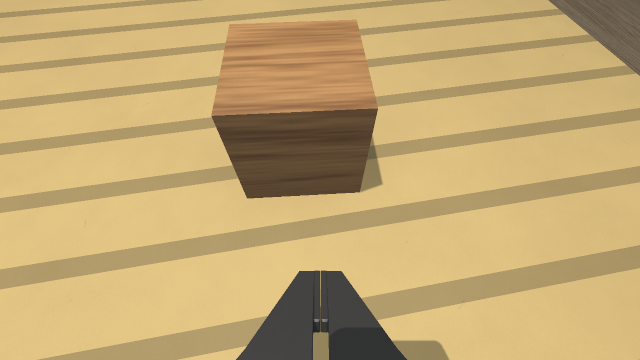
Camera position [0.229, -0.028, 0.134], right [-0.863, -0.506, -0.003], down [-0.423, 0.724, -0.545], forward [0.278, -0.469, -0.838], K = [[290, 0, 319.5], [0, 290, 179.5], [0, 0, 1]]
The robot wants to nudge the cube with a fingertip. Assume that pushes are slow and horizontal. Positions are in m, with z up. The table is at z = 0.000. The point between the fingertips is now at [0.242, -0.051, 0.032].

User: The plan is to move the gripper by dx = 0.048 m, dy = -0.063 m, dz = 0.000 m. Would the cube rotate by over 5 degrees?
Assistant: No.

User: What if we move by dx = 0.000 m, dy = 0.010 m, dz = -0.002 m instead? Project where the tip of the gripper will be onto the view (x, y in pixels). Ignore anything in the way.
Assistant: [304, 303]

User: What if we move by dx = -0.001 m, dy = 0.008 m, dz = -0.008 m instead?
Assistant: [310, 303]
